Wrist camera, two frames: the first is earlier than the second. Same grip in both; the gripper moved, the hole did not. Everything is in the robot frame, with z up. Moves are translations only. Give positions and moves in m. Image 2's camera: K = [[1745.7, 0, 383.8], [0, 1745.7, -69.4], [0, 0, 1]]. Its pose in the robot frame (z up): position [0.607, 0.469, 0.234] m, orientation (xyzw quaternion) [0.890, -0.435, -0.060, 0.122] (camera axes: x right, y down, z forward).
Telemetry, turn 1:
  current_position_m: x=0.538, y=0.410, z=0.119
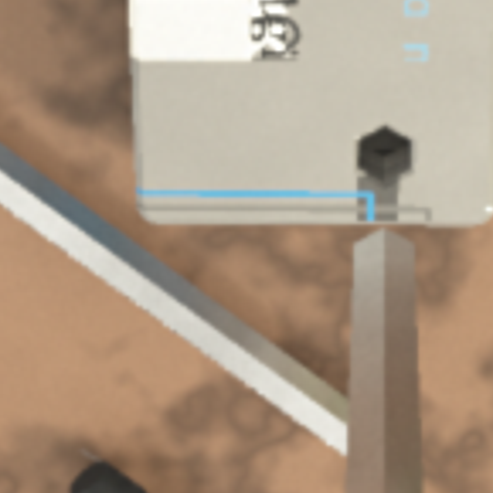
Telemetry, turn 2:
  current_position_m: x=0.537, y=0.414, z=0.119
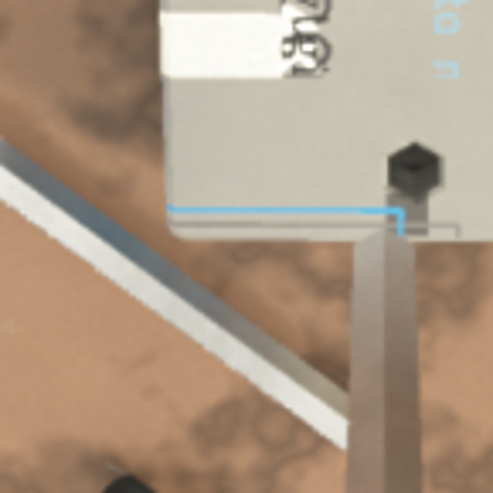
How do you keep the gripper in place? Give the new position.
x=0.537, y=0.414, z=0.119
